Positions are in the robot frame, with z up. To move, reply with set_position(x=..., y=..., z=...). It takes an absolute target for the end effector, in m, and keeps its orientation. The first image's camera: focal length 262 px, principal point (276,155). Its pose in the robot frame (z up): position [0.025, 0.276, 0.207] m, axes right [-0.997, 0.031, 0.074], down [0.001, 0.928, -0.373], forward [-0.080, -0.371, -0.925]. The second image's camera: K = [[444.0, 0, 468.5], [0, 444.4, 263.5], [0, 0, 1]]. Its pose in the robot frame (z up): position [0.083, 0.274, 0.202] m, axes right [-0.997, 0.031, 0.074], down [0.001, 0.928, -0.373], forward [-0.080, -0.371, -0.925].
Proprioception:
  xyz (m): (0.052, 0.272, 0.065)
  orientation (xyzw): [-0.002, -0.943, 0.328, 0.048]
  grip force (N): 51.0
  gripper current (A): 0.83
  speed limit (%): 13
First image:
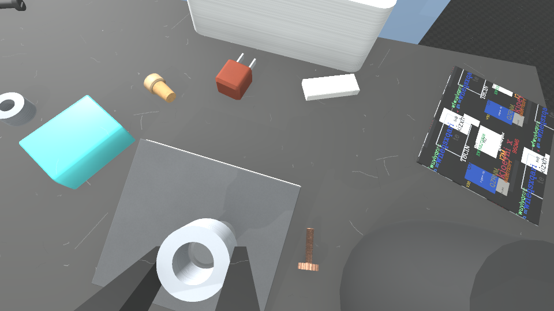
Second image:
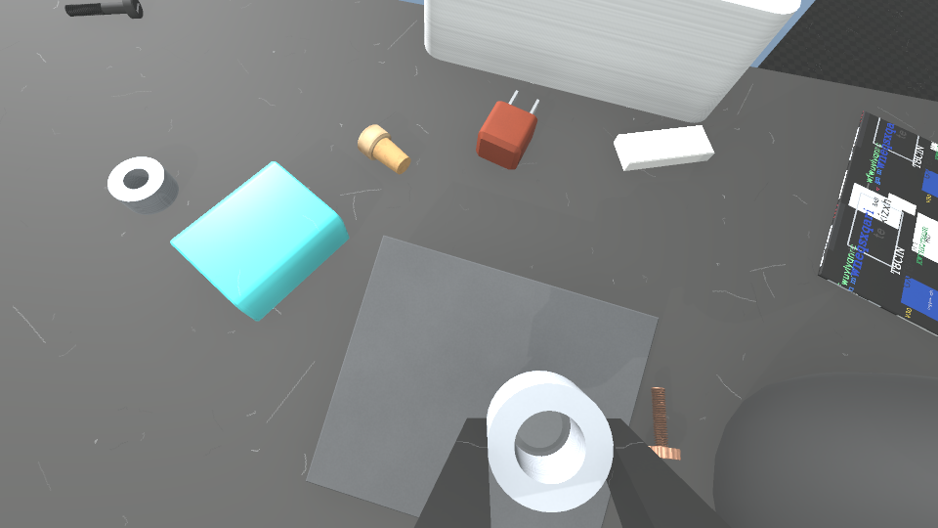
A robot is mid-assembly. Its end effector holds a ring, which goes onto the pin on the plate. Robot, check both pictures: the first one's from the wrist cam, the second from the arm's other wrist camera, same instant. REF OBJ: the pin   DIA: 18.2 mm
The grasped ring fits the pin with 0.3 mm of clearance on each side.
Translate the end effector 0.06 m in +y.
set_position(x=0.052, y=0.332, z=0.065)

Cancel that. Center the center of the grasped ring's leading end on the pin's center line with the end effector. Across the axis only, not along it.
set_position(x=0.052, y=0.272, z=0.065)
